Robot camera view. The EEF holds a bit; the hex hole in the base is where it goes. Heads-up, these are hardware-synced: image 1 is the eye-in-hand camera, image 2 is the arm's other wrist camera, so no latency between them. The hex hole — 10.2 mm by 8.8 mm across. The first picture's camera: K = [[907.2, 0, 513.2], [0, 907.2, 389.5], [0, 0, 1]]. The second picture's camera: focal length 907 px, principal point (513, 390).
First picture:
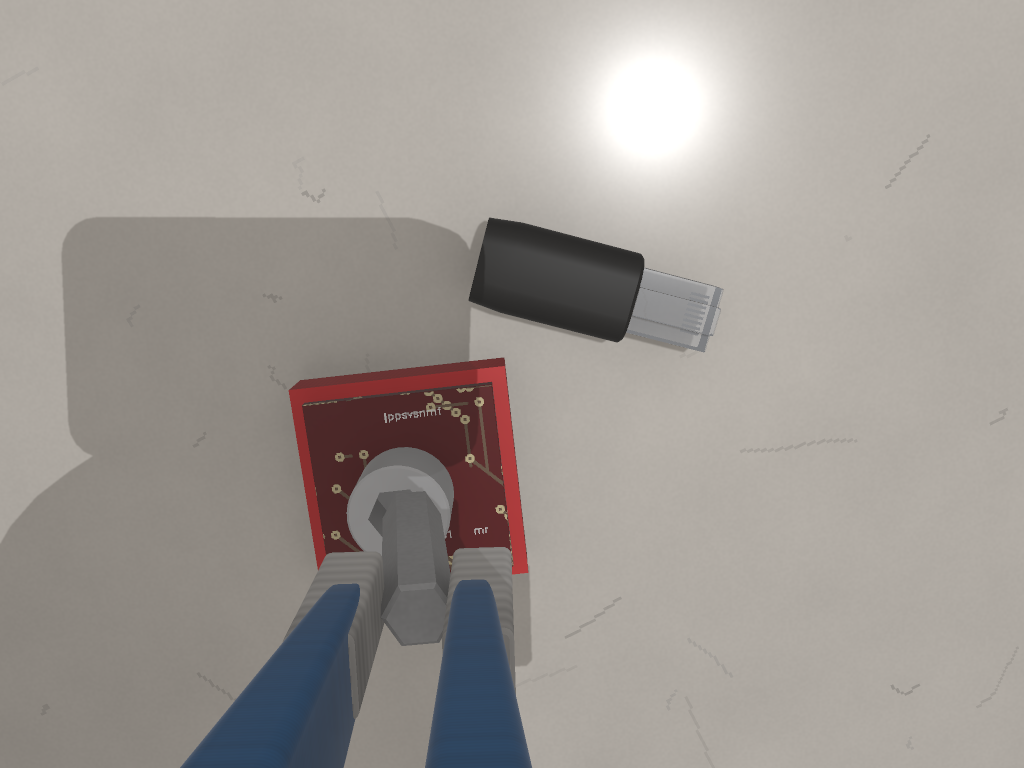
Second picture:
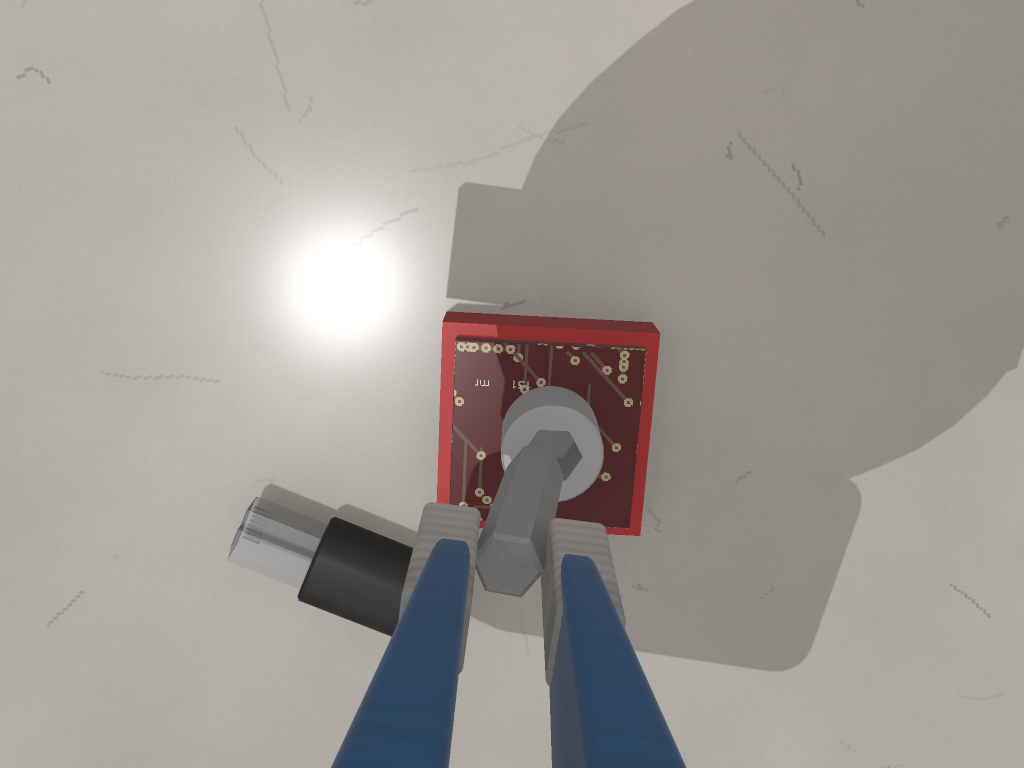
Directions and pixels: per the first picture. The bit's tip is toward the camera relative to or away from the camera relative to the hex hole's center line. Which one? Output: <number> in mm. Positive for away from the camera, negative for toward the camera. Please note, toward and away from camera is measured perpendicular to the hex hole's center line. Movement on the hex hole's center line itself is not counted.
-2
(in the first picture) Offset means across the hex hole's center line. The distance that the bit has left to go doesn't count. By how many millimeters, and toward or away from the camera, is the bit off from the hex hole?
2 mm toward the camera.
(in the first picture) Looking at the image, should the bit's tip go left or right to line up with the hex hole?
Left
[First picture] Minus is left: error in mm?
2 mm
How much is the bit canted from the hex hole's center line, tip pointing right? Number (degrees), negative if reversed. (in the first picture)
-6.7
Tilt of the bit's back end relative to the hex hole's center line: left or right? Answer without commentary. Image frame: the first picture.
Right
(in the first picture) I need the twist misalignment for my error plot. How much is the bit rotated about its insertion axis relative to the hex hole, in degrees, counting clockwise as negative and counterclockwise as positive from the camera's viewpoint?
-4.6°
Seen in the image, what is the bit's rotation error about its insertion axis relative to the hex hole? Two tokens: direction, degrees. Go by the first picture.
clockwise 4.6
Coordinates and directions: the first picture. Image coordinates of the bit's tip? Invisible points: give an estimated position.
(411, 514)
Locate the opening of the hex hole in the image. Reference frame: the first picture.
(398, 516)
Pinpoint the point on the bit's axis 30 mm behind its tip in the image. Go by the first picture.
(417, 593)
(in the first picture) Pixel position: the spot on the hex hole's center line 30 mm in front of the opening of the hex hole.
(373, 590)
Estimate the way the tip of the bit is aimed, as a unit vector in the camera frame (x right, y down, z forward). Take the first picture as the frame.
[-0.13, -0.21, 0.97]
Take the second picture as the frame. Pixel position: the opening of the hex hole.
(552, 455)
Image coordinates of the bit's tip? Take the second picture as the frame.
(535, 470)
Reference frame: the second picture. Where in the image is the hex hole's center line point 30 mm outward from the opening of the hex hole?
(560, 531)
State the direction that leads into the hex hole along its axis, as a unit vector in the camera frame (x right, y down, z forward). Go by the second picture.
[0.01, -0.28, 0.96]
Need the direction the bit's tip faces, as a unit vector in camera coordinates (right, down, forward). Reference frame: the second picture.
[0.12, -0.24, 0.96]
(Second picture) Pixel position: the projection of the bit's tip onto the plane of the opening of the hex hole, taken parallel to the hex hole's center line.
(535, 461)
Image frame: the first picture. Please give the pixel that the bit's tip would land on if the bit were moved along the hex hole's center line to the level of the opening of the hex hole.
(414, 507)
